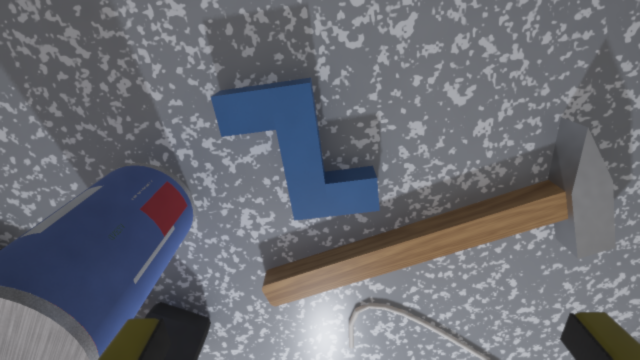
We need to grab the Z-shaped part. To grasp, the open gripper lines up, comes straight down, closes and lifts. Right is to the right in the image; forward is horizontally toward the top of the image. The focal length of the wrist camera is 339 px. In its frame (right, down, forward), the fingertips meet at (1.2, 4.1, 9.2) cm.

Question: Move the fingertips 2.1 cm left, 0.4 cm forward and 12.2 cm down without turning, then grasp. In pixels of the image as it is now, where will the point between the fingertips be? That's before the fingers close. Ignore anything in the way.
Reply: (306, 156)

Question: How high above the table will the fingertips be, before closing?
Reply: 2.3 cm

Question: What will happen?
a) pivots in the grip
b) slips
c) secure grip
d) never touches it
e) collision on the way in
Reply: d
